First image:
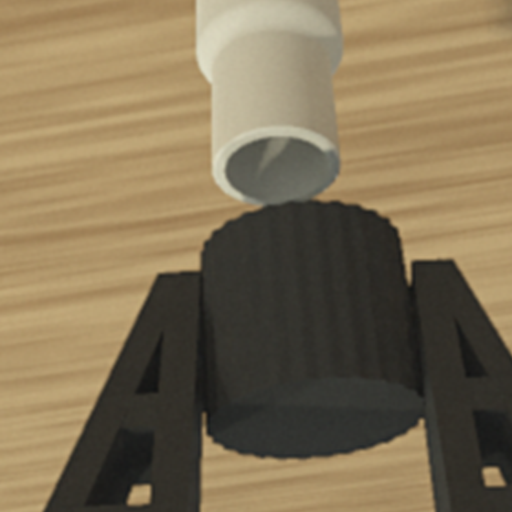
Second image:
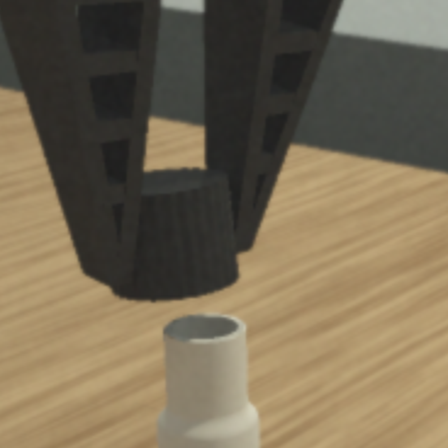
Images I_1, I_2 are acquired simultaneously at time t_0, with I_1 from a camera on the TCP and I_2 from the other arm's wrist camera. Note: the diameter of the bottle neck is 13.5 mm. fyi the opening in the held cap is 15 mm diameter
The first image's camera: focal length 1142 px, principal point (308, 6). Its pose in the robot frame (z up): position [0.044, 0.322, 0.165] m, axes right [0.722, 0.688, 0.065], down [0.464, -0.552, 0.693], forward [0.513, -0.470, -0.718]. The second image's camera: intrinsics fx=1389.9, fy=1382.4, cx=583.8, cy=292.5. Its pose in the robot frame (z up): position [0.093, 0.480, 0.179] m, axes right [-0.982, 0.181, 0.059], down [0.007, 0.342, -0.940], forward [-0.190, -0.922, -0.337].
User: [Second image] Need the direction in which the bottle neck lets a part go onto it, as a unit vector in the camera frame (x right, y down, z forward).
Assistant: [-0.06, 0.94, 0.34]
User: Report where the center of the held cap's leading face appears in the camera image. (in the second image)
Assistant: (176, 283)
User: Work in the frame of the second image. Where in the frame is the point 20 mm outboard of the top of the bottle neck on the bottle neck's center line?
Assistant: (200, 213)
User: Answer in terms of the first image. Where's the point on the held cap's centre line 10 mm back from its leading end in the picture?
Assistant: (309, 343)
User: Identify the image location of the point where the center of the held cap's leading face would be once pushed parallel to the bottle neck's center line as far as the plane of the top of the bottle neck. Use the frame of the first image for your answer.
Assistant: (296, 194)
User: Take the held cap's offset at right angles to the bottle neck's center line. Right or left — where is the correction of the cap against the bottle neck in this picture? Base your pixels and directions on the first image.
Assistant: Left
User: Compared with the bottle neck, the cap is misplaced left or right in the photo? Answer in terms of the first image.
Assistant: Right
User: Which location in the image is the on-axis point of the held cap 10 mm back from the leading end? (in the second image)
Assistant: (168, 225)
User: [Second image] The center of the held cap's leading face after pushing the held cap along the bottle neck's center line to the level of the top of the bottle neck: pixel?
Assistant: (178, 323)
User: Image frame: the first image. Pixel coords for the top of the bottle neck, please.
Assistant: (277, 169)
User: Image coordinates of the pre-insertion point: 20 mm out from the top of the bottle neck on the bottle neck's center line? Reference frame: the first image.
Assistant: (287, 342)
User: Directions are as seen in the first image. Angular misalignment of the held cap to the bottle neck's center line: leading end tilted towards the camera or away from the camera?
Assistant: Towards
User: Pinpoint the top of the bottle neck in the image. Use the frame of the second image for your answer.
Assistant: (204, 327)
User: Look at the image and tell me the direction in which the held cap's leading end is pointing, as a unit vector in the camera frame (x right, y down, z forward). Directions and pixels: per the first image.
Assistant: [-0.09, -0.76, 0.64]
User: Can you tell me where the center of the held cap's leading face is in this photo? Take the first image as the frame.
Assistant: (300, 251)
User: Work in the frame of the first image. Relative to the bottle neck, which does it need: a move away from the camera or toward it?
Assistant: toward
